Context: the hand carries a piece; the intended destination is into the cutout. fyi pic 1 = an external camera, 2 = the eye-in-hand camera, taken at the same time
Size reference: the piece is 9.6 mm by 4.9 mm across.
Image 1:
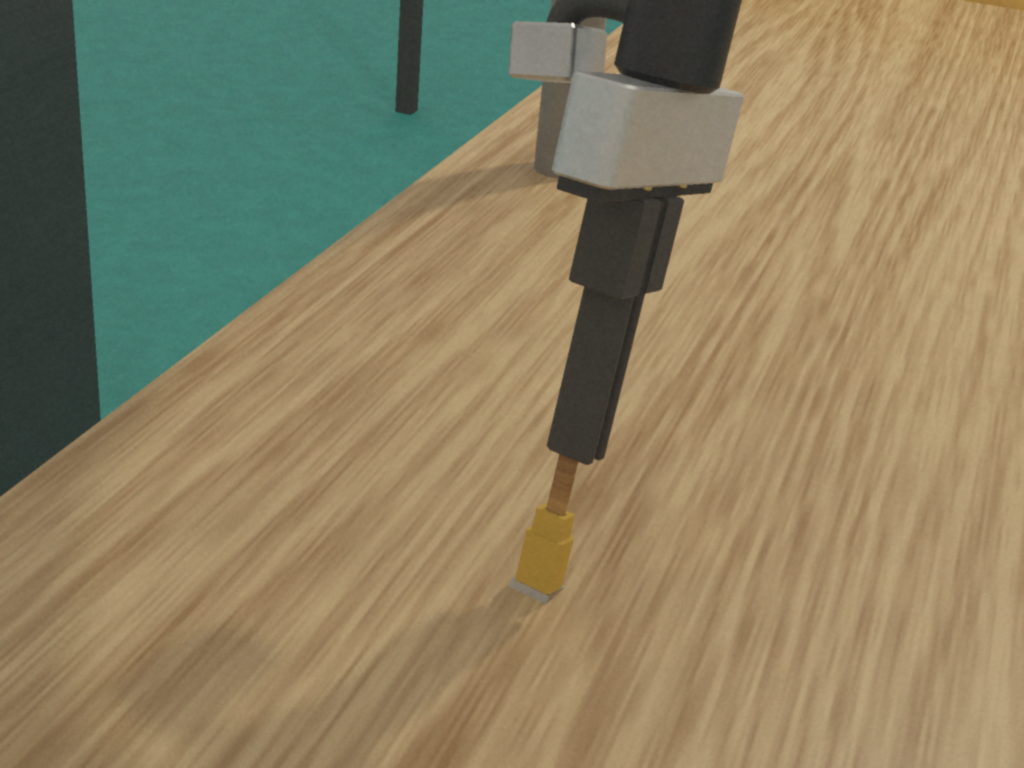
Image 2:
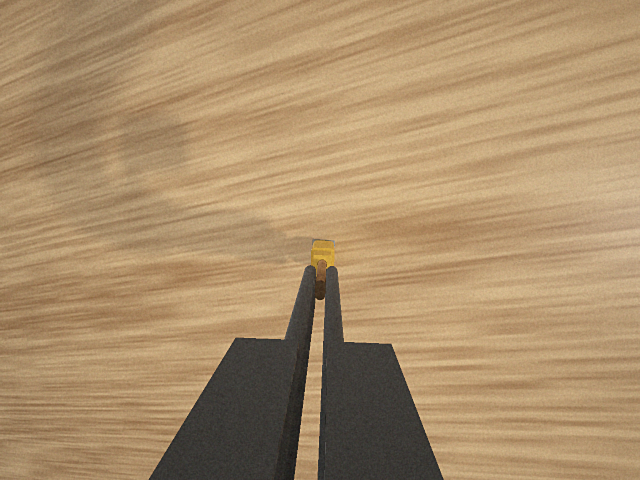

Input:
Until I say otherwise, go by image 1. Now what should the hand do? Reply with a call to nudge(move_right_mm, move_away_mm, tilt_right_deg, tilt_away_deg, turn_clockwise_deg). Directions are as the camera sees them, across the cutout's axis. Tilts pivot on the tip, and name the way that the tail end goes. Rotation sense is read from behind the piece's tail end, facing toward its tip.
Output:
nudge(0.1, 0.0, 0, 0, 0)
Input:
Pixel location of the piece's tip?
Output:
(555, 510)
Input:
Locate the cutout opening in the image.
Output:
(555, 511)
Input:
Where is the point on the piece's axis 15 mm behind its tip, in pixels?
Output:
(563, 480)
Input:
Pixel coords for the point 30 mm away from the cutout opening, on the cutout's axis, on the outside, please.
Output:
(571, 449)
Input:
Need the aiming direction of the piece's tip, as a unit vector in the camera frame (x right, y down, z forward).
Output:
[-0.21, 0.93, 0.29]
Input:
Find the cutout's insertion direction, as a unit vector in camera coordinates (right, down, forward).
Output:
[-0.21, 0.93, 0.29]
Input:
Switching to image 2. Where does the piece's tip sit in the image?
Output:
(322, 267)
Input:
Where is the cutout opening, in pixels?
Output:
(322, 267)
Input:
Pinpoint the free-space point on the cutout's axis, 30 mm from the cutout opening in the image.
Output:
(320, 284)
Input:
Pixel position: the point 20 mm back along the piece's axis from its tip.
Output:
(321, 278)
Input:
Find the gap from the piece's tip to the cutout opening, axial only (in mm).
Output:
0.2
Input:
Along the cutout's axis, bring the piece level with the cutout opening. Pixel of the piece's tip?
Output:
(322, 267)
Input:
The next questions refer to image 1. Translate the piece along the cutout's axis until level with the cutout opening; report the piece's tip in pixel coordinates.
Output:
(555, 511)
